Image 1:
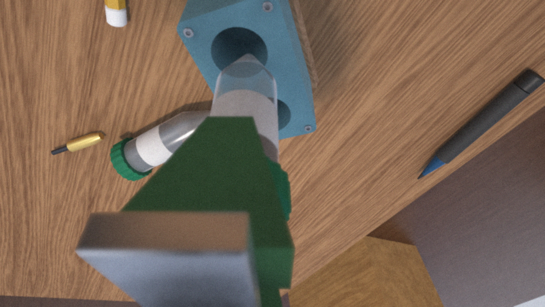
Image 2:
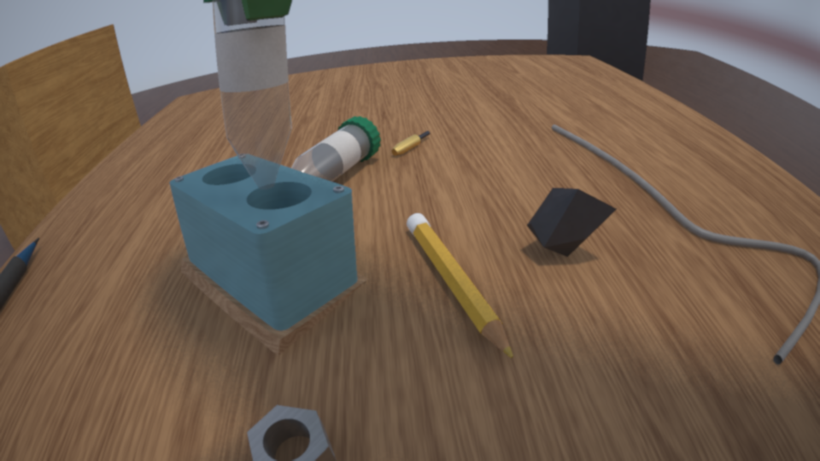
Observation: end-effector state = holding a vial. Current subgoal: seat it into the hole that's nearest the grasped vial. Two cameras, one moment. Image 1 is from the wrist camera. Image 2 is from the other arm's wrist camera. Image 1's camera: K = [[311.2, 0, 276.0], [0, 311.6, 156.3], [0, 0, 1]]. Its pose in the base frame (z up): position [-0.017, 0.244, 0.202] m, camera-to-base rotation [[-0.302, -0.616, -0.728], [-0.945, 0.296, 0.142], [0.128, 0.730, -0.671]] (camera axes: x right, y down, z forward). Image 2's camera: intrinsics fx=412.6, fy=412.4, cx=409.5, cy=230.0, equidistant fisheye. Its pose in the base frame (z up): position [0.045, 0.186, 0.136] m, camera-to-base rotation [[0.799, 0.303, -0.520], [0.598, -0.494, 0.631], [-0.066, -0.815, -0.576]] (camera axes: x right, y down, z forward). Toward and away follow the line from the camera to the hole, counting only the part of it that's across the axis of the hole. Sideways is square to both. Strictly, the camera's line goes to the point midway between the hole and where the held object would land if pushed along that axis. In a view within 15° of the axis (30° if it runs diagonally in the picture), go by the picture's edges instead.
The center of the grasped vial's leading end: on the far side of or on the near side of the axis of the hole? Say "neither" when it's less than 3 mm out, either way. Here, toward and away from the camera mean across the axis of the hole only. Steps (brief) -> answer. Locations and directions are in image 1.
Image 1: tip at (248, 59), hole at (239, 54)
Image 2: tip at (266, 186), hole at (278, 194)
Let g be the gap along the axis, d the offset away from image 1's camera, and s the offset to the right in image 1
s ≈ 5.1 mm
In image 1 it looks 1.9 mm out along the axis: 0.53 g + 0.85 d - 0.02 s = 1.9
In image 2 it looks 4.5 mm out along the axis: 0.92 g + 0.39 d - 0.04 s = 4.5
Solving: g = 5.6 mm, d = -1.1 mm
=> neither
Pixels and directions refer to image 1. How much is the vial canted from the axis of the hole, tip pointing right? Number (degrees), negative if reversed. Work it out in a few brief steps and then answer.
Tip at (248, 59)
30 mm back along its center line: (246, 95)
If it were straight, that would be at (245, 97)
The difference has a component of 0.4 px right
At about 2.26 px/mm, that's 0.4 / 2.26 = 0.2 mm
Its back end leans asin(0.2 / 30) = 0° that way
=> 0
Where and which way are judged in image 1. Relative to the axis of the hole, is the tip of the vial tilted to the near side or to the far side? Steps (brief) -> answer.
Tip at (248, 59)
30 mm back along its center line: (246, 95)
If it were straight, that would be at (245, 97)
The difference has a component of 1.9 px to the near side
At about 1.77 px/mm, that's 1.9 / 1.77 = 1.1 mm
Its back end leans asin(1.1 / 30) = 2° that way, so its tip points to the far side
=> far side
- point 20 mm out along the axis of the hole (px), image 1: (236, 77)
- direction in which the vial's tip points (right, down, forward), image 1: [-0.02, -0.74, 0.67]
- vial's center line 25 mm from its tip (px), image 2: (258, 130)
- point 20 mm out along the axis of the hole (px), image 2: (273, 151)
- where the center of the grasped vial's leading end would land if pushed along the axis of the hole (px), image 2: (268, 197)
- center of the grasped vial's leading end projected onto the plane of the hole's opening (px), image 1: (249, 53)
